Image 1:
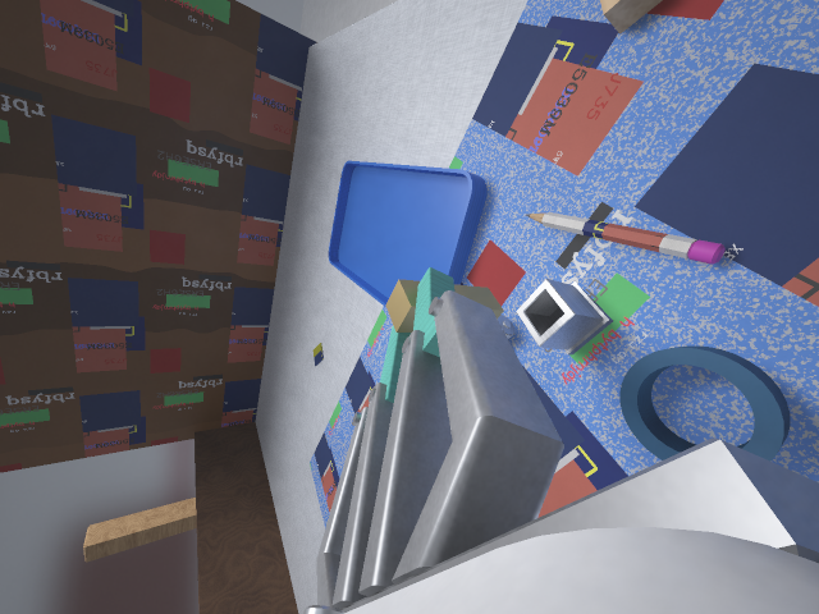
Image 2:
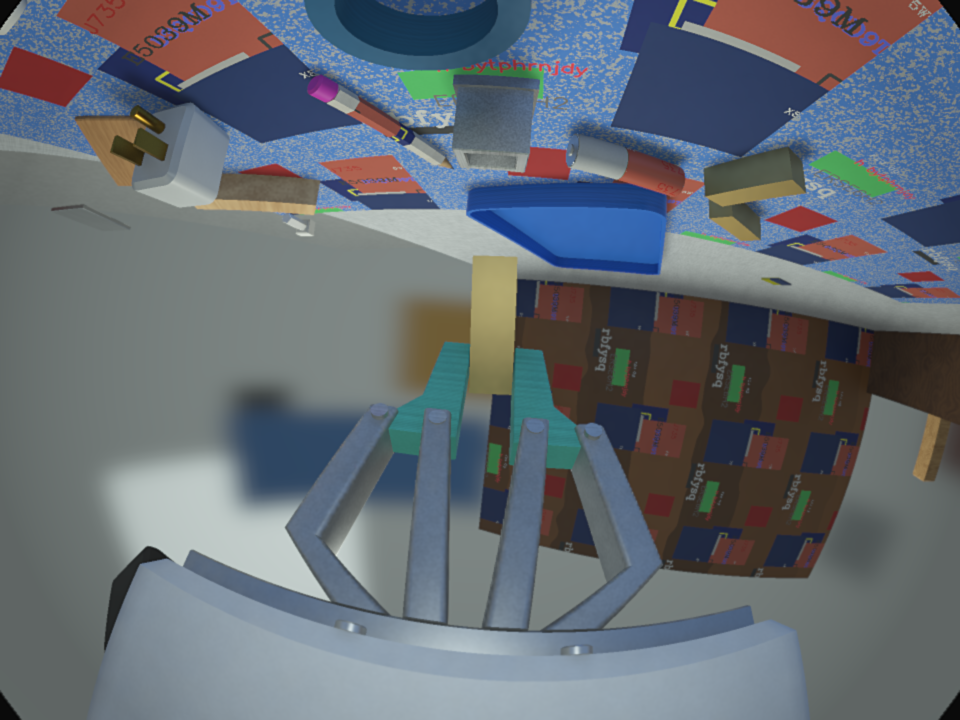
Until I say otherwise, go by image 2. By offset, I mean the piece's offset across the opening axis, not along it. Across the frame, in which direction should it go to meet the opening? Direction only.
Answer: left
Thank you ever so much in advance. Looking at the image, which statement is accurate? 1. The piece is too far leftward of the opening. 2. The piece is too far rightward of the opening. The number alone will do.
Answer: 2
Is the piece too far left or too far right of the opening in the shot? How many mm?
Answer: Right, 4 mm
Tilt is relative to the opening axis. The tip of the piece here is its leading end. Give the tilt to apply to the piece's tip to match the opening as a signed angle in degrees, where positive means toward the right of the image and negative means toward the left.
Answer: +3°
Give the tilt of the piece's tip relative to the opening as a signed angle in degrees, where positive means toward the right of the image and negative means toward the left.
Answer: -3°
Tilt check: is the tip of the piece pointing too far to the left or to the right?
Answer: left
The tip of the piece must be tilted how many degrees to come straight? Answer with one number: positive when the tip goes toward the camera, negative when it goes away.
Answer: +4°
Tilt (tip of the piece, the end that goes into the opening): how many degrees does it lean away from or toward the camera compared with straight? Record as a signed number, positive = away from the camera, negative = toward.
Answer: 4°
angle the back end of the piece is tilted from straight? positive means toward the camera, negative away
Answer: +4°
